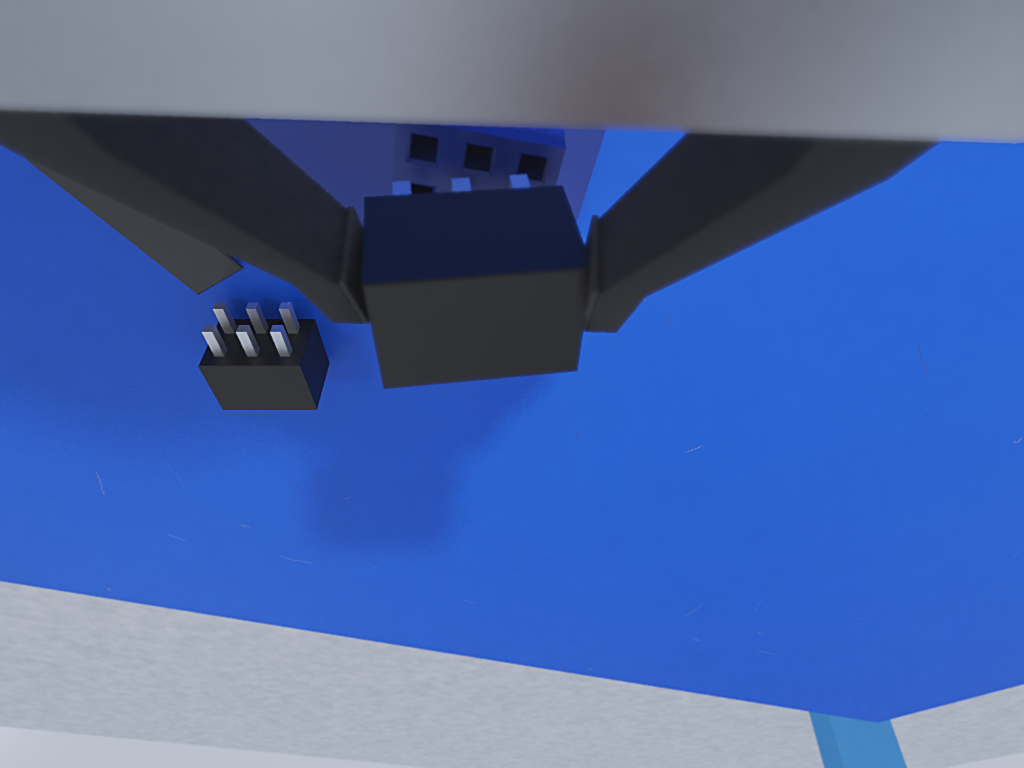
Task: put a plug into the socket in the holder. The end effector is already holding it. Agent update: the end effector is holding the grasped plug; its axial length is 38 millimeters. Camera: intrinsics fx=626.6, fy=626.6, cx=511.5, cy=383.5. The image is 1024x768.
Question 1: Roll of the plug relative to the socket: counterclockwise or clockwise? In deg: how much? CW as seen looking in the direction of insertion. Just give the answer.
10 deg counterclockwise
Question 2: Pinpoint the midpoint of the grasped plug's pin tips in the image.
[461, 211]
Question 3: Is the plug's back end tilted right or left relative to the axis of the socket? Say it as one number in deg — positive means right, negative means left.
+8
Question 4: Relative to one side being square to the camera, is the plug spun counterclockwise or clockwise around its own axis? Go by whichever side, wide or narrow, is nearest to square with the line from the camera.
clockwise
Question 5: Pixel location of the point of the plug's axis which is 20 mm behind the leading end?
[470, 269]
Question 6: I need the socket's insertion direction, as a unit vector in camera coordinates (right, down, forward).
[0.01, -0.76, 0.66]
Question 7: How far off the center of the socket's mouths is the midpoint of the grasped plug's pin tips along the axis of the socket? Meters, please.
0.011 m
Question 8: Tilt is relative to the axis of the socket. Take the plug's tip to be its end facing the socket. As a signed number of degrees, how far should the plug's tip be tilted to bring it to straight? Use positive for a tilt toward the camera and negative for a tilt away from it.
+2°
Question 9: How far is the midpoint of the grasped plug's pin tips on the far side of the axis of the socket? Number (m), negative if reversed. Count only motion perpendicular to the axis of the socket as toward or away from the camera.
0.000
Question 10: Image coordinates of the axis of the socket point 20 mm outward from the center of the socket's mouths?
[469, 237]
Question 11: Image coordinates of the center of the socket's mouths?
[474, 183]
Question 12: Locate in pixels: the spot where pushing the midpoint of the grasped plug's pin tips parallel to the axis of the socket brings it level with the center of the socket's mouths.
[464, 182]
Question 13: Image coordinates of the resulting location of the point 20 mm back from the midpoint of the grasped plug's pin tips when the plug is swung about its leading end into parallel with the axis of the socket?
[455, 270]
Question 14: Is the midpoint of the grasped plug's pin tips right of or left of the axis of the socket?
left
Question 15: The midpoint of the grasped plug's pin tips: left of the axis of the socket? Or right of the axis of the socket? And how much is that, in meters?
0.002 m left
